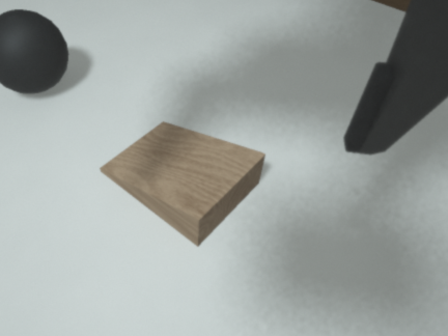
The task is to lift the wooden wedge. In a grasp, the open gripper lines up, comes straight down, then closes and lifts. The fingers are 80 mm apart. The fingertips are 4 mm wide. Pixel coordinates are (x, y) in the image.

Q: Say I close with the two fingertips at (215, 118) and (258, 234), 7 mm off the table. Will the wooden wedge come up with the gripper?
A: No
